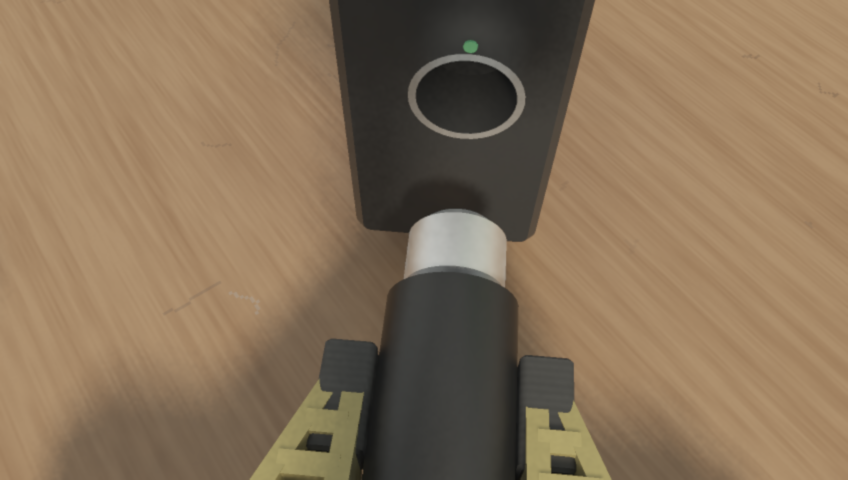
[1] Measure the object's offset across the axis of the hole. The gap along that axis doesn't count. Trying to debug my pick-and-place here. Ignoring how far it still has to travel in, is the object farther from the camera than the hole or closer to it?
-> Farther

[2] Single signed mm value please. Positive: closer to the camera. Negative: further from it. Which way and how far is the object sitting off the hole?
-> -12.7
